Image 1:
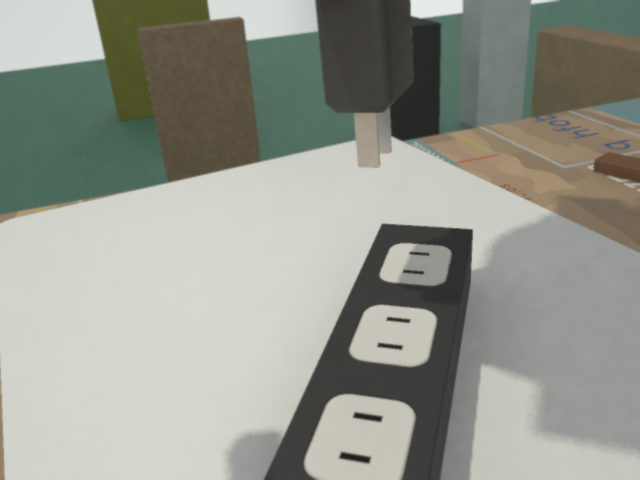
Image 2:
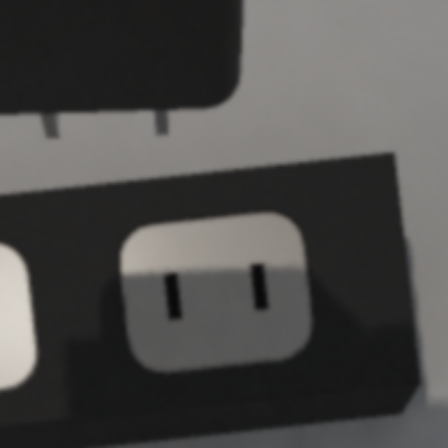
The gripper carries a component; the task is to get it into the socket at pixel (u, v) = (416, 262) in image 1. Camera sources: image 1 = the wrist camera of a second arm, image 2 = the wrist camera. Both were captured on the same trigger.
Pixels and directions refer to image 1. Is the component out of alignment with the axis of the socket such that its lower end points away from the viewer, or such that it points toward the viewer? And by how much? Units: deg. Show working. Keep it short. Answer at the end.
If it were straight, the component would be seen about 70° from end-on
It's seen about 71° from end-on
Its rear end leans 71 - 70 = 1° away from the viewer, so its lower end points toward the viewer
=> 1 degree toward
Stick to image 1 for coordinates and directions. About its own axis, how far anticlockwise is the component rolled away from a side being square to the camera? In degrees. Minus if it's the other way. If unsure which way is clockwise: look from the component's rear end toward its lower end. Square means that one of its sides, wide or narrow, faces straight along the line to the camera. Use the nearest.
-17
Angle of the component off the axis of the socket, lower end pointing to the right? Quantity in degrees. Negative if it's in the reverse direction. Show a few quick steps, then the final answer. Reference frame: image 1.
Lower end at (375, 159)
30 mm back along its center line: (368, 56)
If it were straight, that would be at (372, 56)
The difference has a component of 3.5 px to the left
At about 3.66 px/mm, that's 3.5 / 3.66 = 1.0 mm
Its rear end leans asin(1.0 / 30) = 2° that way, so its lower end points to the right
=> 2
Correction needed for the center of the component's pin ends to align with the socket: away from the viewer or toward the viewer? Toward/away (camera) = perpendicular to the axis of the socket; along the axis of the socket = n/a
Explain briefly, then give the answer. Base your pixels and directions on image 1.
Image 1: lower end at (375, 159), socket at (416, 262)
Image 2: lower end at (107, 111), socket at (216, 291)
Let g be the gap along the axis, d the offset away from image 1's camera, and s the offset to the right in image 1
s ≈ -12.3 mm
In image 1 it looks 30.3 mm out along the axis: 0.87 g + 0.49 d + 0.02 s = 30.3
In image 2 it looks -12.0 mm across the axis (right is positive): 0.96 d + 0.26 s = -12.0
Solving: g = 40.3 mm, d = -9.2 mm
=> Away
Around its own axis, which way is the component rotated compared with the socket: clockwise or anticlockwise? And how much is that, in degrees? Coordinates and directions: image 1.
4 degrees clockwise
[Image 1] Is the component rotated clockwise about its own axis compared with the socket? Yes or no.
Yes
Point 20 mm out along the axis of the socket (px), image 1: (416, 208)
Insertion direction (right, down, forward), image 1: [0.07, 0.89, 0.46]
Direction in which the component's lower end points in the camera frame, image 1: [0.10, 0.90, 0.43]
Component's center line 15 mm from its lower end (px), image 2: (96, 46)
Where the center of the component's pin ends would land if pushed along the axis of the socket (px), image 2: (131, 229)
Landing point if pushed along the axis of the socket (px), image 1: (379, 276)
